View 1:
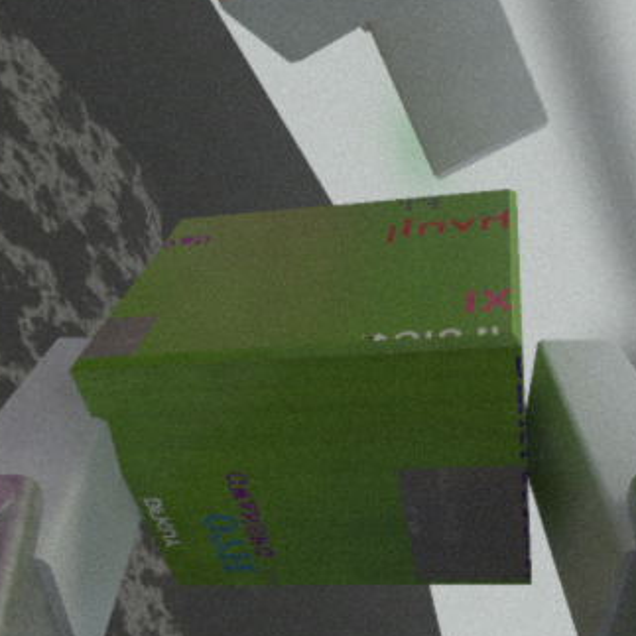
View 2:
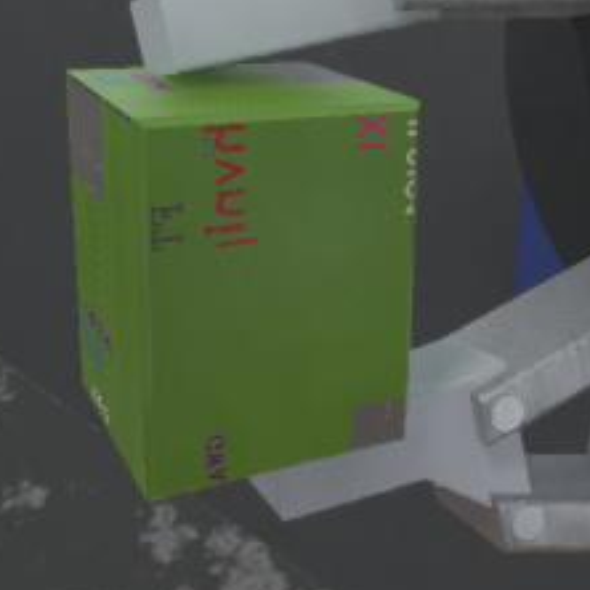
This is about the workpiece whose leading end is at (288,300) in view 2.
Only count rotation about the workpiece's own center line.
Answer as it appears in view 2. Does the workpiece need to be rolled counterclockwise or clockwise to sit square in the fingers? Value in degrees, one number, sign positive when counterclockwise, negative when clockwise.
10

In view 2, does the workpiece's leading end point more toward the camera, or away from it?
toward
